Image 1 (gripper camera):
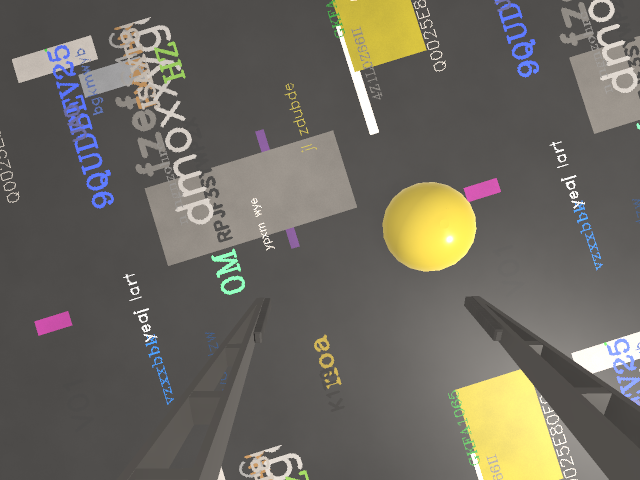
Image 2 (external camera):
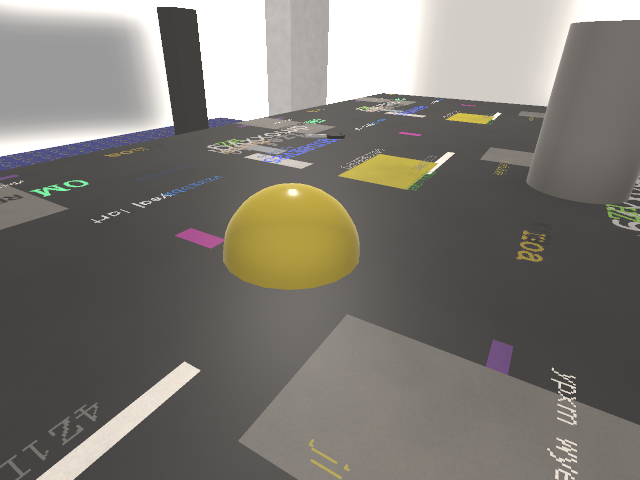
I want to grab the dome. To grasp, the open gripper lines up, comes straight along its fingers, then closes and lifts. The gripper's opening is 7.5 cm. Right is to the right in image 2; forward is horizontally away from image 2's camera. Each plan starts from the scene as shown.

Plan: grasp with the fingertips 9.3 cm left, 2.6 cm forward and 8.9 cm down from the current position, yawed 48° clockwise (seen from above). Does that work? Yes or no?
No

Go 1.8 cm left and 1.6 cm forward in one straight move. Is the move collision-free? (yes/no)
yes
